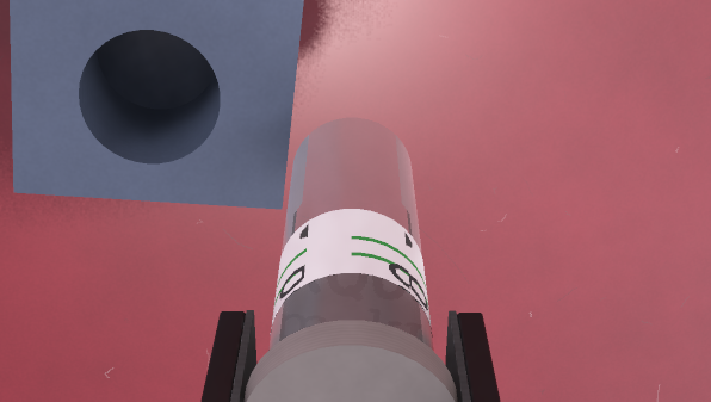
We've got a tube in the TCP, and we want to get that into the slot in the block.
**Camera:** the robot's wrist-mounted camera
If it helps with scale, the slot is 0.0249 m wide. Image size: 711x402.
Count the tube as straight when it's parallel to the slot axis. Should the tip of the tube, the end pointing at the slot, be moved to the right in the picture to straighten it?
No

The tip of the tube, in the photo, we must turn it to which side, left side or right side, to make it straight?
left

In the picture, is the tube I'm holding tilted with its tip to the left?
No

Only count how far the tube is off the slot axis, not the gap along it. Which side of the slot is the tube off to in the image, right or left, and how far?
Right, 34 mm

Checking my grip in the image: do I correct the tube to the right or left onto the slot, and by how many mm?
Left, 34 mm

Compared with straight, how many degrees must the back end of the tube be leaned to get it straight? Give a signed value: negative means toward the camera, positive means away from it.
-3°

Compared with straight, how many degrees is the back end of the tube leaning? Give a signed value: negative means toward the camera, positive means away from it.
+3°

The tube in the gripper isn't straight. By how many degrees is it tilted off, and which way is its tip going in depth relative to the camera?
3°, tip toward the camera

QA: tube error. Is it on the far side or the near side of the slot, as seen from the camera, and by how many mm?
Far side, 15 mm
